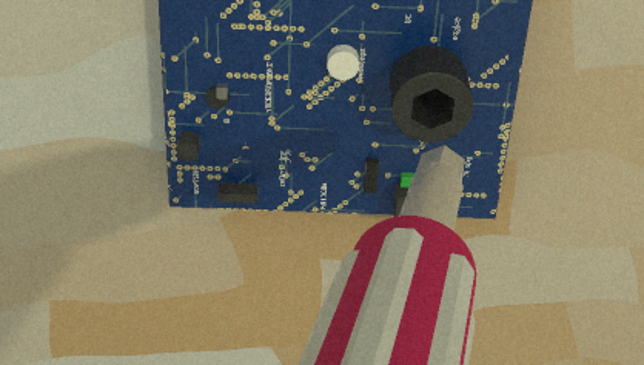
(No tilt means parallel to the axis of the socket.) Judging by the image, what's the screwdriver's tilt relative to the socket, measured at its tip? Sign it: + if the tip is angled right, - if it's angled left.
9.2°
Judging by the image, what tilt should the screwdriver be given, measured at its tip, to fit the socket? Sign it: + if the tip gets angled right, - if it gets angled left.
-9.2°
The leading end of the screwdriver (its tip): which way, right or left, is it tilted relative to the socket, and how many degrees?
Right, 9.2°
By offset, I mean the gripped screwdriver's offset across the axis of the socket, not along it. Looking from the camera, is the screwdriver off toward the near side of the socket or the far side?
Near side
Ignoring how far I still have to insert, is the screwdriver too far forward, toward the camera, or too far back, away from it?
It's too far forward.
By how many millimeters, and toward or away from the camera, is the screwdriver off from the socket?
1.1 mm toward the camera.
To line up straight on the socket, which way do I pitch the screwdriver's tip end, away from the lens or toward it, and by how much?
Toward the lens, 13.4°
